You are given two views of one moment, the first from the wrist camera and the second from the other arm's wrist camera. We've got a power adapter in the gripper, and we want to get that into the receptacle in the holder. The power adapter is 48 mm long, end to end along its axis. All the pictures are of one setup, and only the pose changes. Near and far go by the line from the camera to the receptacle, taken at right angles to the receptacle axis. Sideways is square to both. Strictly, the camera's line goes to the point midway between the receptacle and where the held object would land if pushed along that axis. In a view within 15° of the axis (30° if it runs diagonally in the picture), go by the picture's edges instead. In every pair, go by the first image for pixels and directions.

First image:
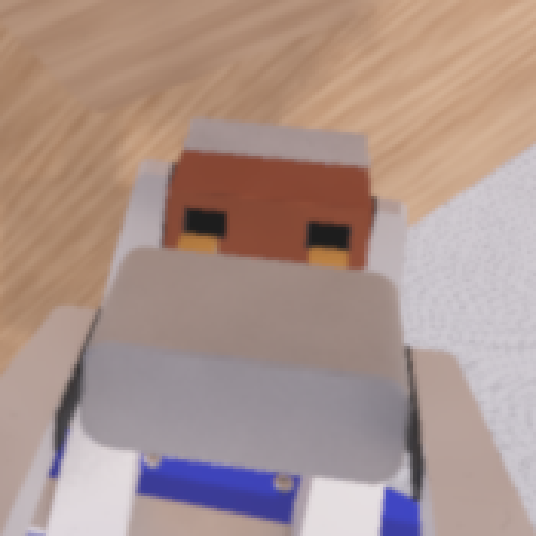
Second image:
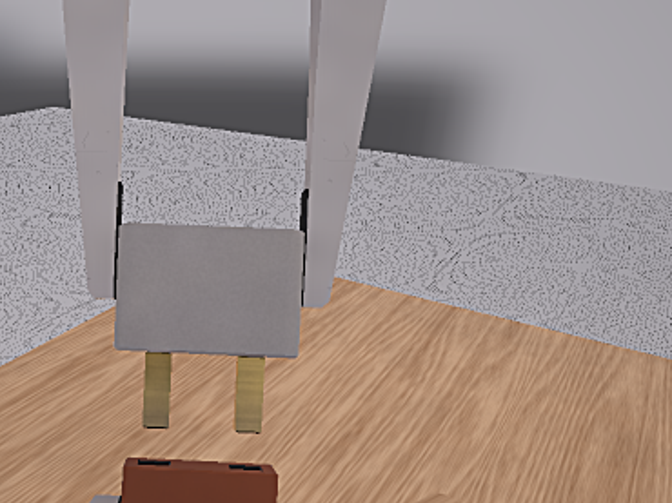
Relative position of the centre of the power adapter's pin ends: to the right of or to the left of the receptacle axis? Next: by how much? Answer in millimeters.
0 mm
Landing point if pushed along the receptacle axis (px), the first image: (266, 230)
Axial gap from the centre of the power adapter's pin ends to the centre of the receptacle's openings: 9 mm

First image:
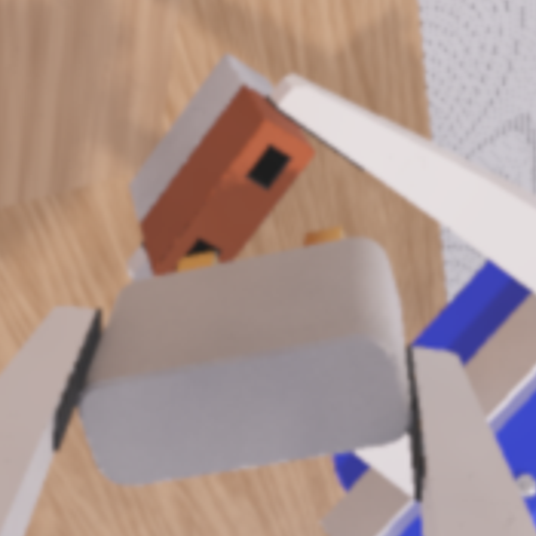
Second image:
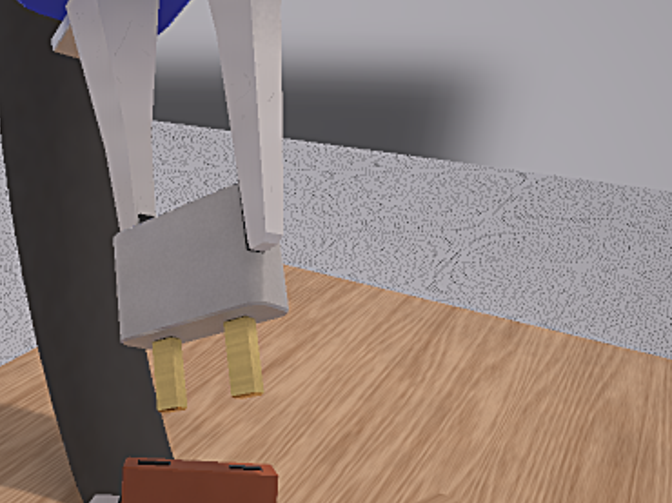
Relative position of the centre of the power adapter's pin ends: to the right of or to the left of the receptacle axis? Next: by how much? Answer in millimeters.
Right, 2 mm
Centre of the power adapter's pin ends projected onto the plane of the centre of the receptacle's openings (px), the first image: (244, 212)
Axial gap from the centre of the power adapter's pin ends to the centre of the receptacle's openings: 15 mm

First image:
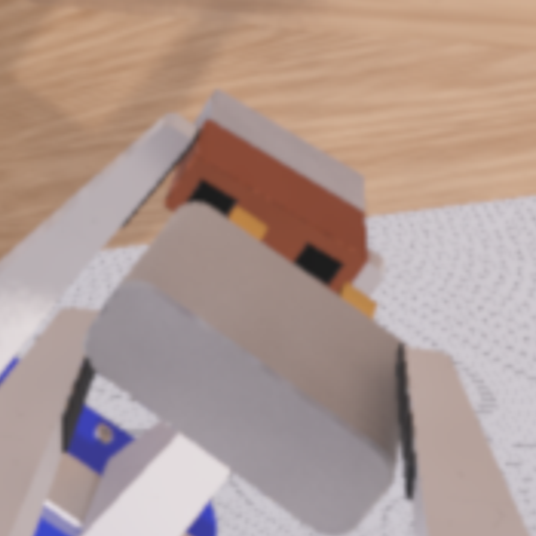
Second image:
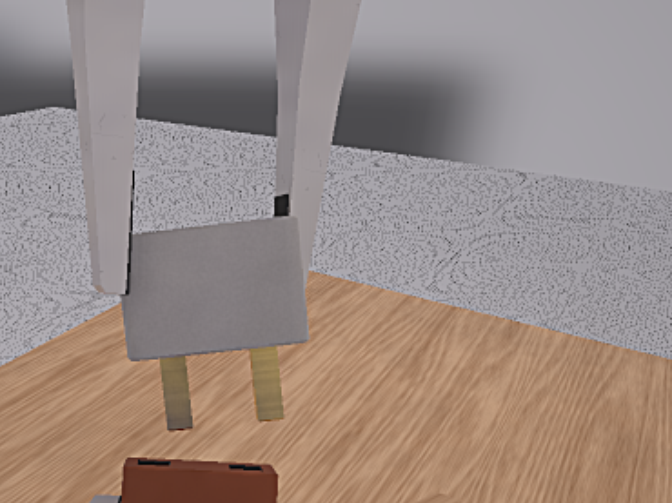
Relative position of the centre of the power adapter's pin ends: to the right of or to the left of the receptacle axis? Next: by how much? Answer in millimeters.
Right, 7 mm
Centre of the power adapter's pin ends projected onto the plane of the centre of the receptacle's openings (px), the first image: (302, 236)
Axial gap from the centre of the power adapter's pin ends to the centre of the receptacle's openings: 10 mm

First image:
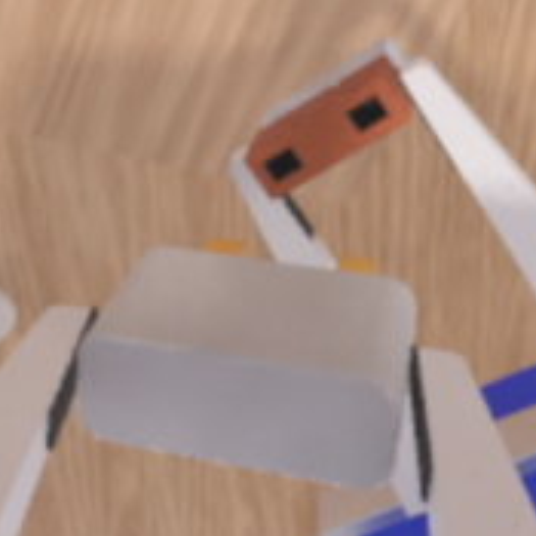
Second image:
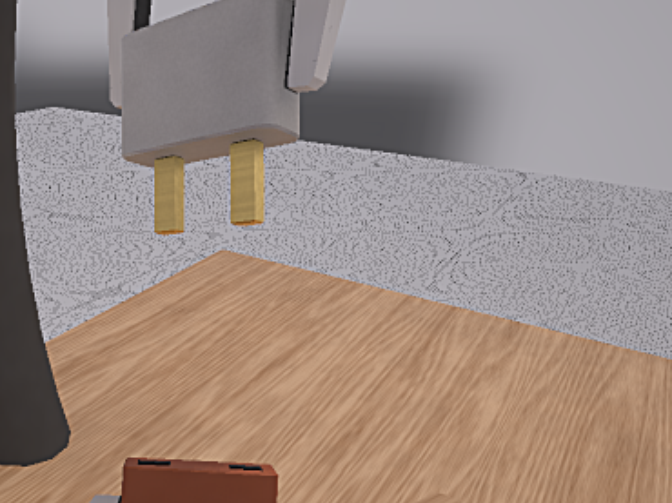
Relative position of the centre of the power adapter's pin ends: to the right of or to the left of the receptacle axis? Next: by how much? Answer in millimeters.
Right, 2 mm
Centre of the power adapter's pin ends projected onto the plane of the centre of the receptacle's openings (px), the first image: (327, 152)
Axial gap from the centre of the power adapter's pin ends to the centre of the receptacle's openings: 56 mm

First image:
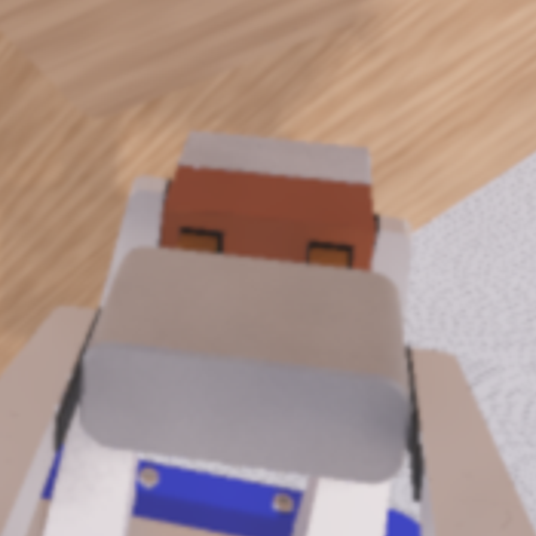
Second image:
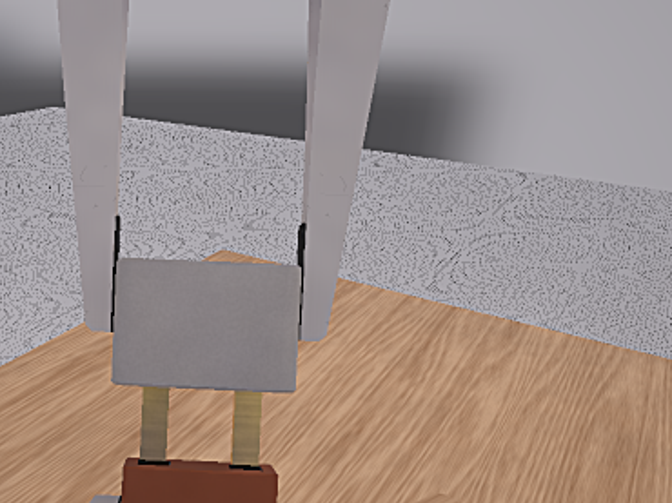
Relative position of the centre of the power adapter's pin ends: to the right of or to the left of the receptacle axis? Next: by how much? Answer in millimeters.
0 mm
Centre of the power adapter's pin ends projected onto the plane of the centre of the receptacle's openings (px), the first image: (263, 250)
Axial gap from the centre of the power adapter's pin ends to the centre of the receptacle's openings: 1 mm

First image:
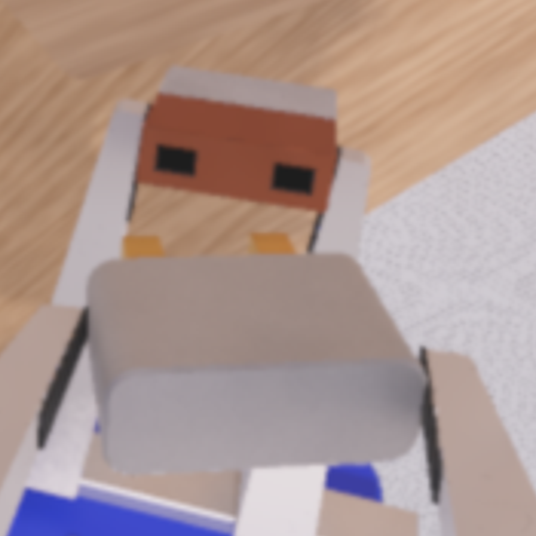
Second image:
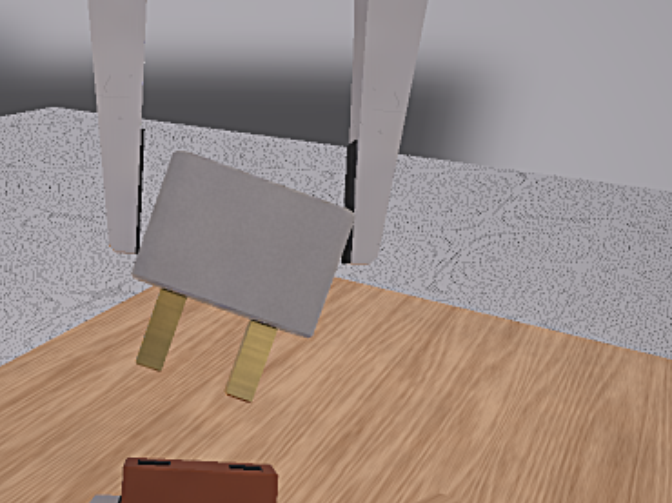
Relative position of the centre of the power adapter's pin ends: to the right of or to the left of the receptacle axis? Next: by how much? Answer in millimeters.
Left, 2 mm
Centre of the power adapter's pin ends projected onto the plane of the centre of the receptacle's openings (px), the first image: (215, 195)
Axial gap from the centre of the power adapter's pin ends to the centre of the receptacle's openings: 20 mm
